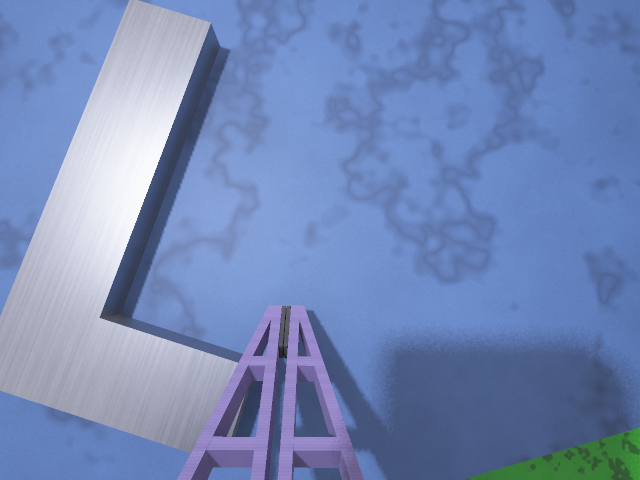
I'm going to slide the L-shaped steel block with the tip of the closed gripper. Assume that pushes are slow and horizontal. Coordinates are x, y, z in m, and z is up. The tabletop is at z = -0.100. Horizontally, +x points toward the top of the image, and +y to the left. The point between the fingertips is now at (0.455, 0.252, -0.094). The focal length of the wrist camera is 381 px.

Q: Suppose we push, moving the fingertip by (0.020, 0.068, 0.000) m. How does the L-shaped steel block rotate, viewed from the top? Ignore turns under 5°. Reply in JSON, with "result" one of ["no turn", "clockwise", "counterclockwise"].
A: {"result": "clockwise"}
